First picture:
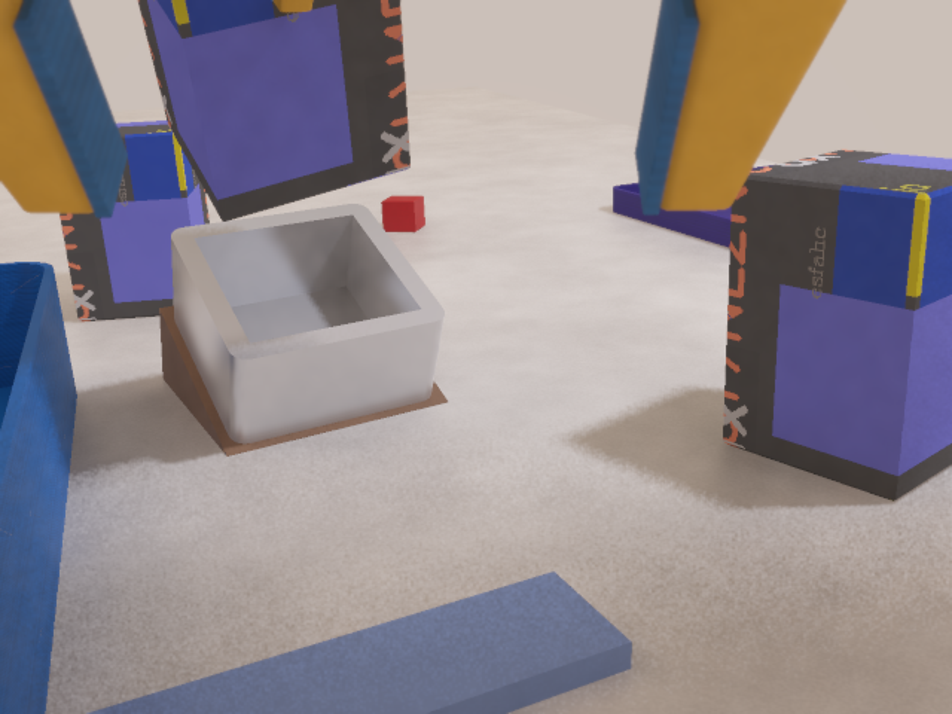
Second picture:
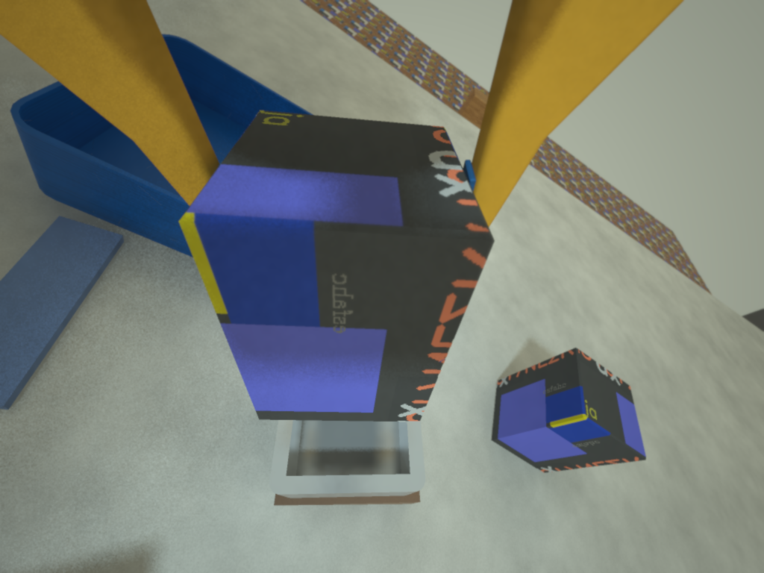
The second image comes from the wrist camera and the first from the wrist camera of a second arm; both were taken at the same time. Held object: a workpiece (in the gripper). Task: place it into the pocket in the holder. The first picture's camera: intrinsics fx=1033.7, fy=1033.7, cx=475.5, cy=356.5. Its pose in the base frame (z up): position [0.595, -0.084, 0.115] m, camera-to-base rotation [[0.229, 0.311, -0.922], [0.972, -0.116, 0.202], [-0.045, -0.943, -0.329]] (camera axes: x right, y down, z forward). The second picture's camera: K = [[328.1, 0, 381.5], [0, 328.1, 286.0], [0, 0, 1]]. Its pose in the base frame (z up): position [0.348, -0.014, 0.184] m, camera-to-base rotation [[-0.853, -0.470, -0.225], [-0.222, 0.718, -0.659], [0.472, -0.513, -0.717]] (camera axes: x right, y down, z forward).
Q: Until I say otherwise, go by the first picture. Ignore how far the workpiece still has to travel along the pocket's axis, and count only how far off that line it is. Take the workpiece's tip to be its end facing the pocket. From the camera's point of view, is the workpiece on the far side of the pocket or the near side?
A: The near side
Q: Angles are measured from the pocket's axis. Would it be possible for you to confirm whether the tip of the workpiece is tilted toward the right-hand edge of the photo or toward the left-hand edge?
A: It is tilted toward the right-hand edge.
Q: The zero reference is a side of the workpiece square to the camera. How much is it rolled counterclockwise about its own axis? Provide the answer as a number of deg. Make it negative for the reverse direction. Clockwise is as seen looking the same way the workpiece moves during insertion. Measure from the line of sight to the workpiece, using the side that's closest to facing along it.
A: 15
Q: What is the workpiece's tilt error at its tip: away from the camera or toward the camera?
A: The tip is off by 3° away from the camera.
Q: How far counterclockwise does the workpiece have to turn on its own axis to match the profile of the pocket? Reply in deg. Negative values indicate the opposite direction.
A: 1
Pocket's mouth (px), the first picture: (306, 273)
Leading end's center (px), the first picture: (286, 148)
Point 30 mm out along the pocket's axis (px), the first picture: (311, 183)
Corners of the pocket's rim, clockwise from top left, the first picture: (194, 238), (352, 214), (421, 309), (250, 343)
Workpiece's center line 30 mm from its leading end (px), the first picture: (269, 39)
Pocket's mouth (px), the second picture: (351, 410)
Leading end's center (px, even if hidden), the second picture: (345, 354)
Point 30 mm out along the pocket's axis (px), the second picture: (351, 390)
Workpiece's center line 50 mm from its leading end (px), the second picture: (348, 243)
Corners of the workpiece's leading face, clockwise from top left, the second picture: (290, 303), (404, 308), (415, 420), (263, 417)
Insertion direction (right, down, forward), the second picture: [-0.08, 0.57, 0.82]
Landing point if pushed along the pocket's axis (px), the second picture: (346, 391)
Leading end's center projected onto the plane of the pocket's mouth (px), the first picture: (280, 283)
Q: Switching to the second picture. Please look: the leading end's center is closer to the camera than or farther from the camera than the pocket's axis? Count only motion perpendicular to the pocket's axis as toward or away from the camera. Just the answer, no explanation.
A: Farther
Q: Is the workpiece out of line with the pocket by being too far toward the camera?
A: No
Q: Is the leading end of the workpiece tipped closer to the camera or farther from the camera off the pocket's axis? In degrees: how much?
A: Closer, 10°
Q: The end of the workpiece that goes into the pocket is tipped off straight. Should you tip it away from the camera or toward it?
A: away
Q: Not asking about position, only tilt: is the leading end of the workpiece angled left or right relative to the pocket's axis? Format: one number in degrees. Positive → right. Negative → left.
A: -1
